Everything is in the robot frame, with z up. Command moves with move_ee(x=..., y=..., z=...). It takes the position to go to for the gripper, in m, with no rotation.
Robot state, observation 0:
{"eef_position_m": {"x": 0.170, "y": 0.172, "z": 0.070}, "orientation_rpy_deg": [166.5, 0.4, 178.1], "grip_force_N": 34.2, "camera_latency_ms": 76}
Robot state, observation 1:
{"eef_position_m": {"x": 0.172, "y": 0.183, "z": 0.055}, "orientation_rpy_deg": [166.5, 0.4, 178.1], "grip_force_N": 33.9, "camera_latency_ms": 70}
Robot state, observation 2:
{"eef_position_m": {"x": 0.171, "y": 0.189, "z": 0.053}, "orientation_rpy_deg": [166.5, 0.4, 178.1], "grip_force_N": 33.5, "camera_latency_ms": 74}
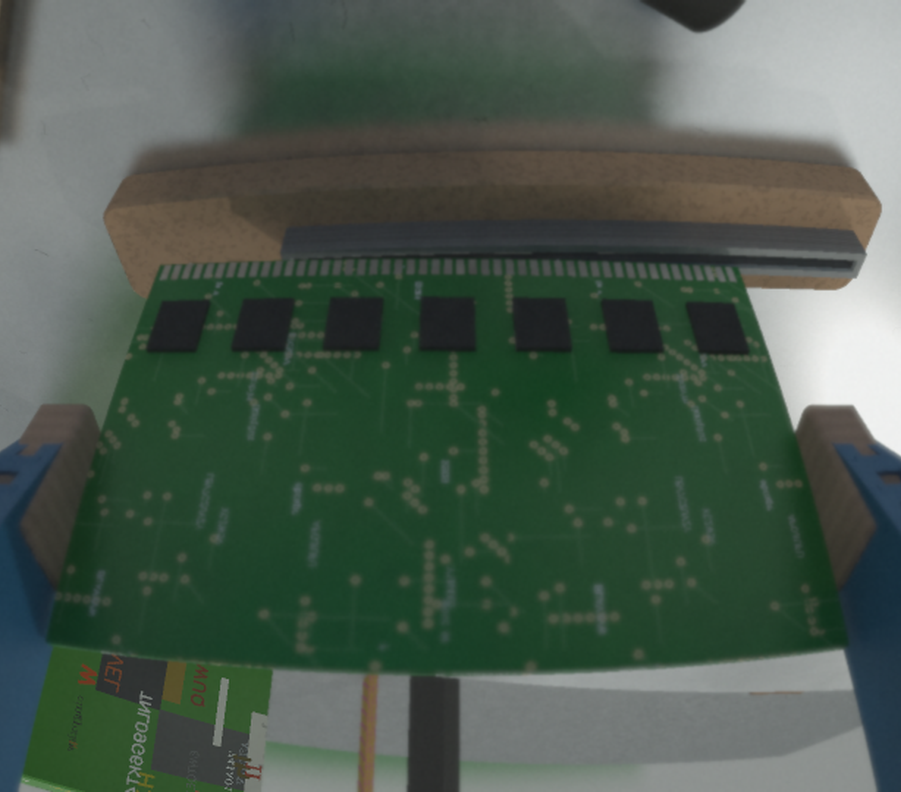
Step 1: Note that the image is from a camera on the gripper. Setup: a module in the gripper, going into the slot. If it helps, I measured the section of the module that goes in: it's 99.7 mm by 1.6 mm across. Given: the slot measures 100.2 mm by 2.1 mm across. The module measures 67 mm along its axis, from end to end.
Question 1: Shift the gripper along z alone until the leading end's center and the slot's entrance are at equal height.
move_ee(x=0.171, y=0.189, z=0.052)
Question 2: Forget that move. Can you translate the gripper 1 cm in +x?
move_ee(x=0.181, y=0.189, z=0.053)
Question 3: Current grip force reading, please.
33.5 N
